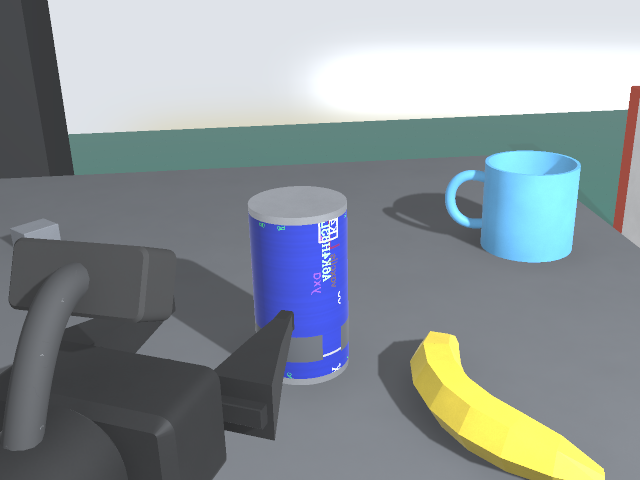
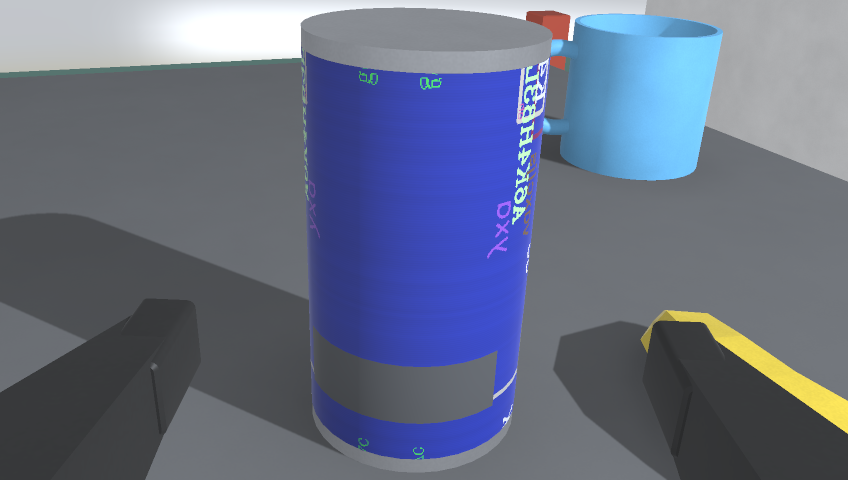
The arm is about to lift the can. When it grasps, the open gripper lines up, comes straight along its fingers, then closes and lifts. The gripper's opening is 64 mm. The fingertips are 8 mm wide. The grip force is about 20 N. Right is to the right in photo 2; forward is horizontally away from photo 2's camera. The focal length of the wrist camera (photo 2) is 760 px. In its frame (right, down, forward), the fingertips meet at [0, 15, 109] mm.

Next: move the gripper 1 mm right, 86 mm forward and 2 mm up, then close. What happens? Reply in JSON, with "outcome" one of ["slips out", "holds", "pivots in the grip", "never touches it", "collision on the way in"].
{"outcome": "slips out"}
